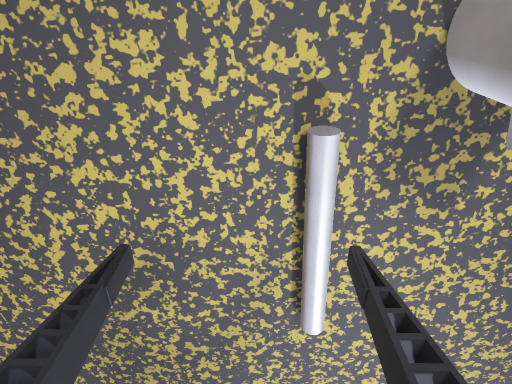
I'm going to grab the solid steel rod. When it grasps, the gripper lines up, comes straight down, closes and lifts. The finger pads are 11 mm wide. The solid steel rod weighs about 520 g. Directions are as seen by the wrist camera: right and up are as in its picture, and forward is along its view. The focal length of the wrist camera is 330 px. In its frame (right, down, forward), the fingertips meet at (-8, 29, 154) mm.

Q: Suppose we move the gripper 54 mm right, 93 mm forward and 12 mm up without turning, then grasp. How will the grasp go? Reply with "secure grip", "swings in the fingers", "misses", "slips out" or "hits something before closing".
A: secure grip

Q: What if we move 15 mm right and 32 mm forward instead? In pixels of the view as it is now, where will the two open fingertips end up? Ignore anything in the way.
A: (179, 242) and (357, 244)

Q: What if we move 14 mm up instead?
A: (132, 224) and (347, 225)

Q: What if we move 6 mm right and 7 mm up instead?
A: (144, 238) and (360, 240)

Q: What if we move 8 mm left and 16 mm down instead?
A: (115, 286) and (330, 288)

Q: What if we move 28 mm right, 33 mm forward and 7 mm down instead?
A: (202, 255) and (380, 256)

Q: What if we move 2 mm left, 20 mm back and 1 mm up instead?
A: (109, 259) and (357, 261)

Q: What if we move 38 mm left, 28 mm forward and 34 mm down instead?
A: (84, 305) and (265, 307)
